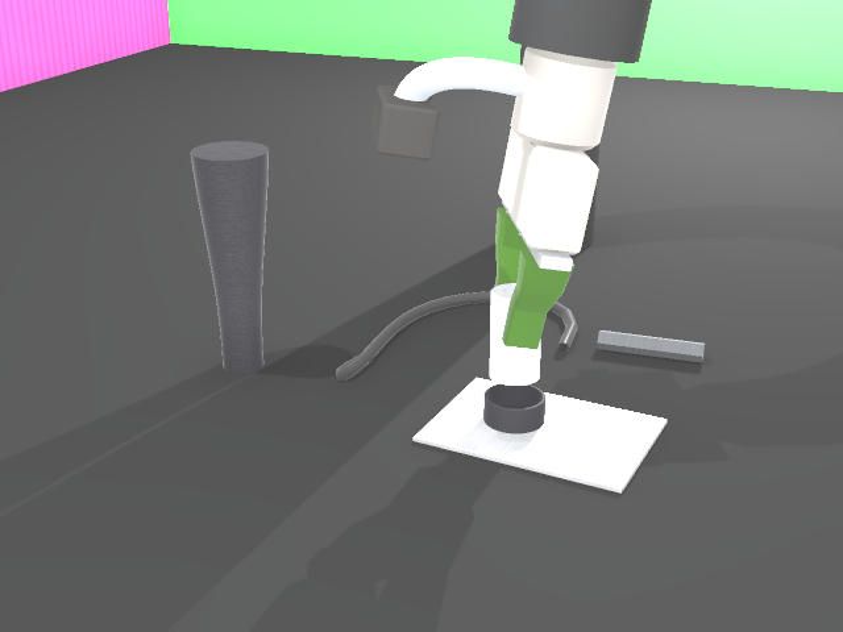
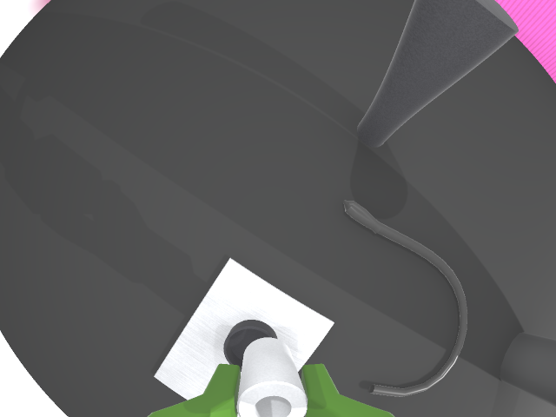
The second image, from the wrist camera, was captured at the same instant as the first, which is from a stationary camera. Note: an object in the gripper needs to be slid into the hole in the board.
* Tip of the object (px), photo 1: [514, 375]
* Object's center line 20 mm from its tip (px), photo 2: [269, 376]
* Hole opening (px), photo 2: [250, 351]
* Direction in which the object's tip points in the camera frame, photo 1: [0.01, 0.94, 0.34]
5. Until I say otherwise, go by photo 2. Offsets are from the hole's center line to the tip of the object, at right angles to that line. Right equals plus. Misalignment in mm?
9.4 mm
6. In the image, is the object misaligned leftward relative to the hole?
No
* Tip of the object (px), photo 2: [267, 358]
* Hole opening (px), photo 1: [514, 395]
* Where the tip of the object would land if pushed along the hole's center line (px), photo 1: [514, 387]
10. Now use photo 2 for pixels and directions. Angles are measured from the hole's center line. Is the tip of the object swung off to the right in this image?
No.
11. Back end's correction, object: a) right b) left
b
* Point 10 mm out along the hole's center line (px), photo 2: [249, 358]
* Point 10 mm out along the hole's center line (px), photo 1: [515, 377]
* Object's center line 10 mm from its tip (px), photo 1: [514, 357]
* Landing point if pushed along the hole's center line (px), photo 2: [267, 353]
